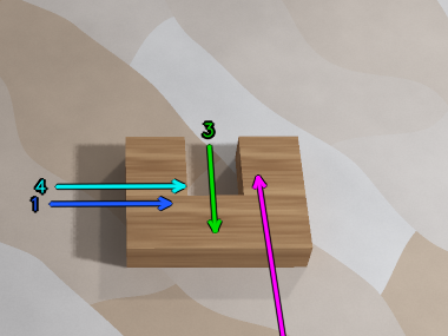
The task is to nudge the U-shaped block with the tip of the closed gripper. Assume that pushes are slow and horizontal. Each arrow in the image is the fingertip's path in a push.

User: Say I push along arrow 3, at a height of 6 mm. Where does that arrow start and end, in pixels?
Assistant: From (209, 146) to (215, 230)

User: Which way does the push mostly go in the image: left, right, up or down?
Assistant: down

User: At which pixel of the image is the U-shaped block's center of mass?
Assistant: (214, 205)

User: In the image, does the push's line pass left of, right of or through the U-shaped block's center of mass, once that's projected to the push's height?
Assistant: Through it

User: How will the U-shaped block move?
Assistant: It slides along with almost no turn.
